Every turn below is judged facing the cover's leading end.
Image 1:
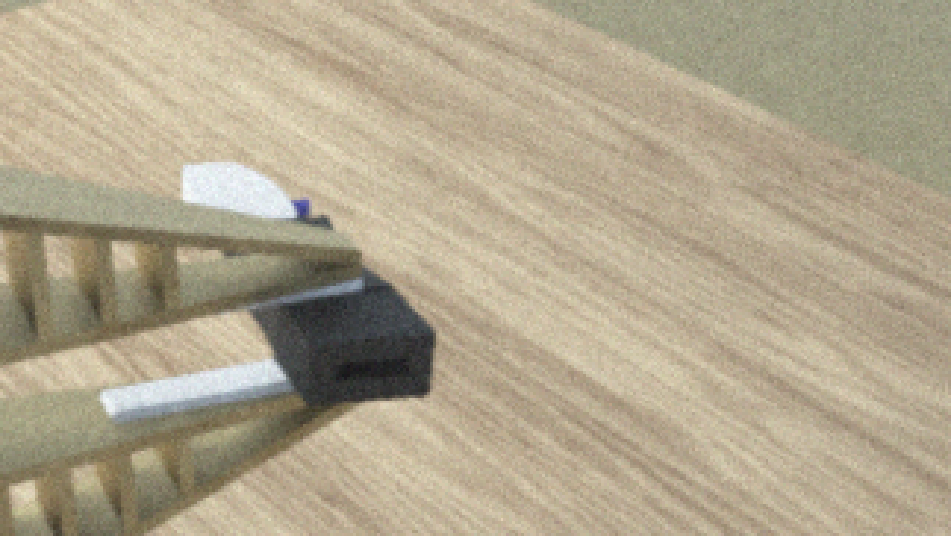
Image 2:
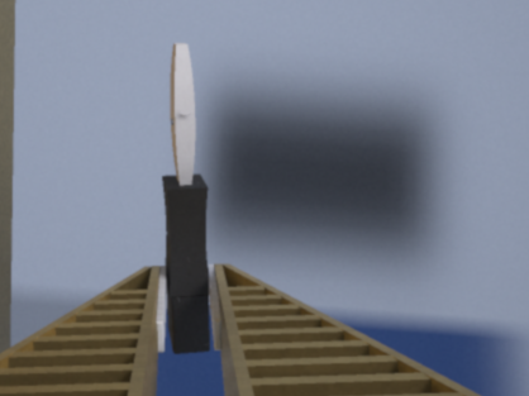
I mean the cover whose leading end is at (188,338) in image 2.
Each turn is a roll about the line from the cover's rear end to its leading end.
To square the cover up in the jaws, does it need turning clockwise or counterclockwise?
Counterclockwise
